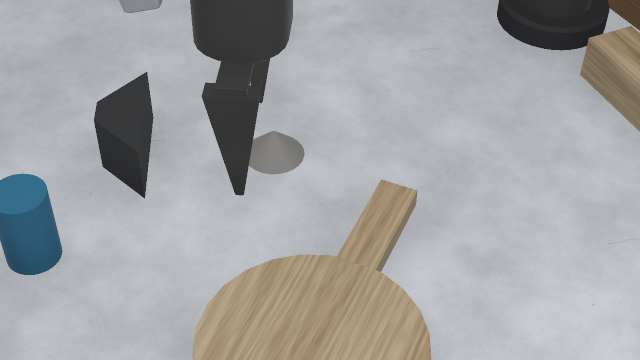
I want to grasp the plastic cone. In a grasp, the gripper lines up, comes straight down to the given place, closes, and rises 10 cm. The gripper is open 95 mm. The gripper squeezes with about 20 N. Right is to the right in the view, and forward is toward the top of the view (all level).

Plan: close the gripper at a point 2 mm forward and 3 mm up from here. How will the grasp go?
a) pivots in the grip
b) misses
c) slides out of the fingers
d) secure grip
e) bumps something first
b
